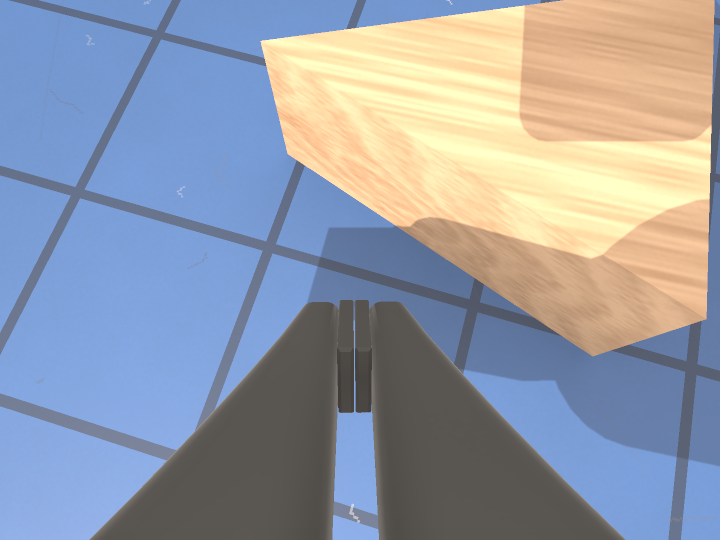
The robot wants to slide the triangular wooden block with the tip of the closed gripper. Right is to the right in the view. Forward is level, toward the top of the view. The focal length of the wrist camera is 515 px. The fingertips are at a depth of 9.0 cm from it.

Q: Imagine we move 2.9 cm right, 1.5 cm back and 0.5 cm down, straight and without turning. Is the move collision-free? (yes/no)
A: yes
